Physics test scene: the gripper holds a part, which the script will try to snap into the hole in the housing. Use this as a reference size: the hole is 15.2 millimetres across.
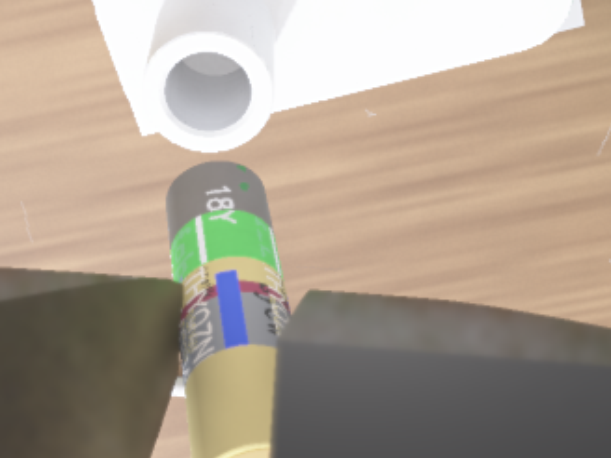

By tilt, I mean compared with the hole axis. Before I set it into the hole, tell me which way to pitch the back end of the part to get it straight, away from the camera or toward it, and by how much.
Toward the camera by 9°

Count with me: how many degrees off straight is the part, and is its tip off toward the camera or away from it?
9 degrees, toward the camera.

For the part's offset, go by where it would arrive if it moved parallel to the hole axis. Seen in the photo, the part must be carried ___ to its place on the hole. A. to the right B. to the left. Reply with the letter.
B

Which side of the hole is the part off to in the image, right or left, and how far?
Right, 2.8 mm

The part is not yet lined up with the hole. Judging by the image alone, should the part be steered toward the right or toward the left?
Toward the left

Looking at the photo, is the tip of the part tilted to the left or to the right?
To the left.

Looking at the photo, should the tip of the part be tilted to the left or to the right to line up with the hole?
To the right.

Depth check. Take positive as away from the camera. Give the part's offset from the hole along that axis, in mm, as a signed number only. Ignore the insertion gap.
-2.3

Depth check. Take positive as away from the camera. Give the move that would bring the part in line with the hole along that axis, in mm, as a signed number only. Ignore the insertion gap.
+2.3

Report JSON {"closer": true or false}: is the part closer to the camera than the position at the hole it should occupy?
{"closer": true}
